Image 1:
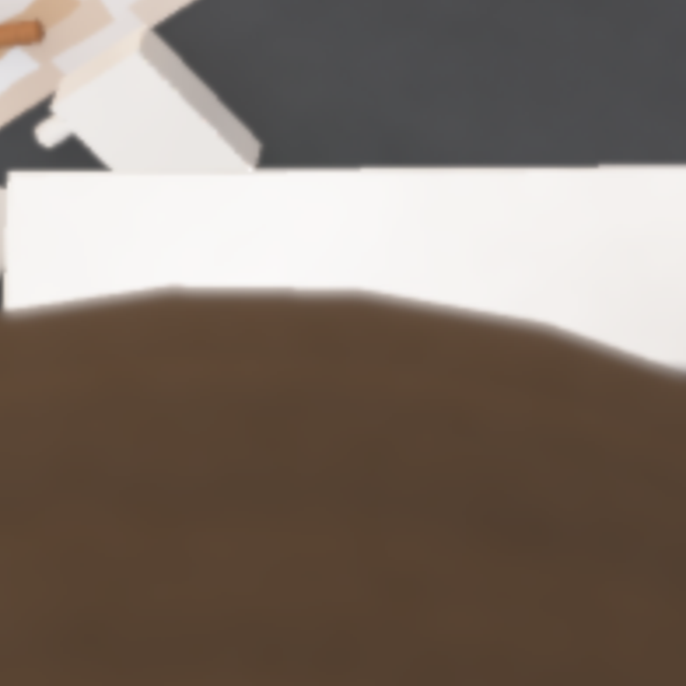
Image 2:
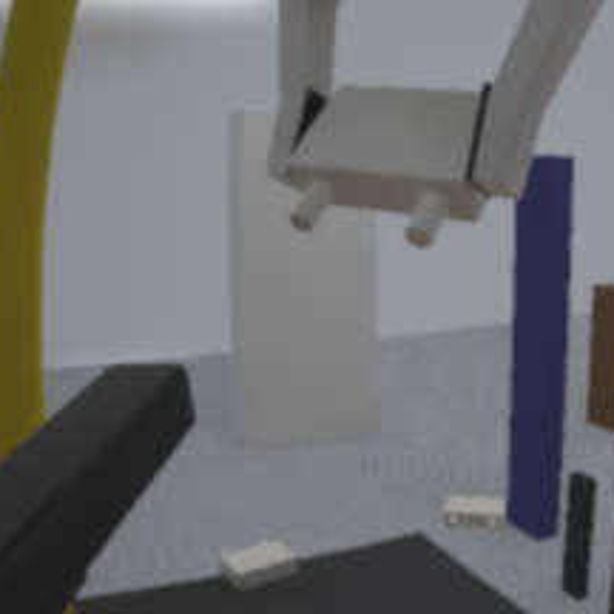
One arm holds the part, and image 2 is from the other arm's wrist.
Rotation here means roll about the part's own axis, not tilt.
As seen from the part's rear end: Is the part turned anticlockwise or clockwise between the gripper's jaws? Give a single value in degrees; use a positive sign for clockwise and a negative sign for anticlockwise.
-6
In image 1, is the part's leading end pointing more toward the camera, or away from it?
Away
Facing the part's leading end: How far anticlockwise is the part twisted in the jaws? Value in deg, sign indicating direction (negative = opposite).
-6
